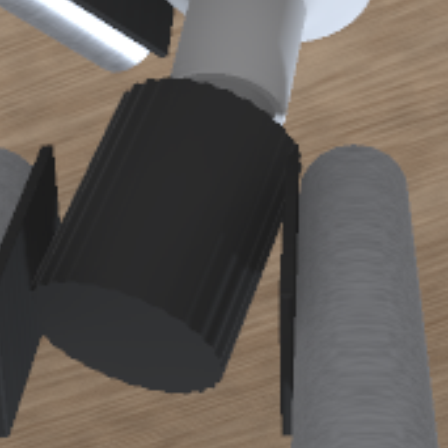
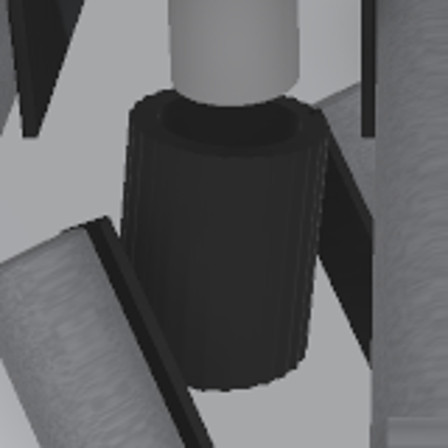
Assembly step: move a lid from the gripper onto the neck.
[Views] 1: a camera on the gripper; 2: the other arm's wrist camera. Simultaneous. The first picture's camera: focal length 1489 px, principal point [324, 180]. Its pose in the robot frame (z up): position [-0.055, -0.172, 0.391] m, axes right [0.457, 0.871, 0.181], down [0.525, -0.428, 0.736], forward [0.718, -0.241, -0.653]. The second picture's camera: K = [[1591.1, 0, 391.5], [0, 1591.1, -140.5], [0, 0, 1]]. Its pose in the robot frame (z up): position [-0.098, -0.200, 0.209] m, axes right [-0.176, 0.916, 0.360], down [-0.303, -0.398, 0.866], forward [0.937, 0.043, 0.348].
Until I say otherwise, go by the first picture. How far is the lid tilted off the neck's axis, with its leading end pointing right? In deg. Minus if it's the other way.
9

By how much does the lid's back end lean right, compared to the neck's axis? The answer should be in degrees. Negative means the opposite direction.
-9
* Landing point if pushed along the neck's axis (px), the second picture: [228, 80]
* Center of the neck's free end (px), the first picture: [225, 107]
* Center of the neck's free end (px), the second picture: [235, 78]
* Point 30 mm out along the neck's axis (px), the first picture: [168, 361]
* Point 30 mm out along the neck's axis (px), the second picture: [244, 331]
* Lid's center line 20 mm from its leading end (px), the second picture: [213, 298]
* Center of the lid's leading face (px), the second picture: [230, 119]
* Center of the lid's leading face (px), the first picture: [209, 140]
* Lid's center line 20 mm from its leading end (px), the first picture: [140, 299]
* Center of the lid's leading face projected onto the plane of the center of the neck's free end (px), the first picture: [217, 106]
